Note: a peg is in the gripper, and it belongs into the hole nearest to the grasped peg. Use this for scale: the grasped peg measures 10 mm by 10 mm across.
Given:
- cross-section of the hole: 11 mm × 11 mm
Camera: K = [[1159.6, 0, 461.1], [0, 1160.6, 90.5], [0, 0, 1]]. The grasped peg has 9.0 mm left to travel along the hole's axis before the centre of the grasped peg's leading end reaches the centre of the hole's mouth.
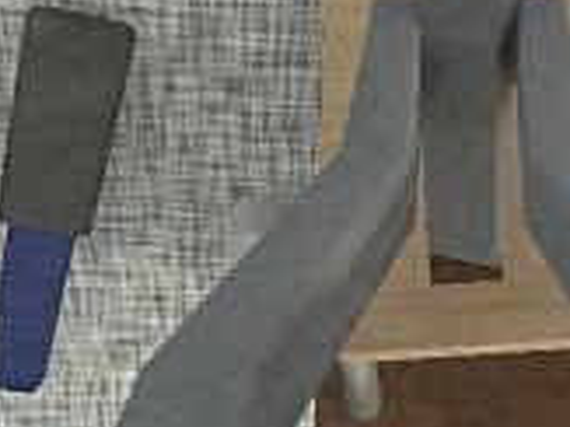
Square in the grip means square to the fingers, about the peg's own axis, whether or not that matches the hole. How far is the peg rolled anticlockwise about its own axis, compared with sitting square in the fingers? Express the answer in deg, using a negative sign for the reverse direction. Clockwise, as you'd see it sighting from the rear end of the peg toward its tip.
-16
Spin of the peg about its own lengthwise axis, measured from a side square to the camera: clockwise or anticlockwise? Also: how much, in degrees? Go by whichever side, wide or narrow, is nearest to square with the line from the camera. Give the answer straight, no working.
clockwise, 16°
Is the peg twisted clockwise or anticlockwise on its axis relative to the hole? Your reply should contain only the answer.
clockwise
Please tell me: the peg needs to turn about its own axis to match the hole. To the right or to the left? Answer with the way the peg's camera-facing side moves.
right
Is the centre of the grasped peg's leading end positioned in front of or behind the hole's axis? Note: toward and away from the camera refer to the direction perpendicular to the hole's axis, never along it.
in front
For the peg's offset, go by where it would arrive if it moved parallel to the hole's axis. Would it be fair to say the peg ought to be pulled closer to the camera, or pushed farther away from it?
pushed
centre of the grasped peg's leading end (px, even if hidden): (470,235)
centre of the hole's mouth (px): (464,252)
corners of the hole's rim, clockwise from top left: (426,227), (496,223), (503,279), (430,283)
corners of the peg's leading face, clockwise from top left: (449,207), (509,219), (493,266), (431,252)
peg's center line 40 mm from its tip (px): (468,14)
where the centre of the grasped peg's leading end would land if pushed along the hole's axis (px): (470,276)
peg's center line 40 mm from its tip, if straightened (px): (470,15)
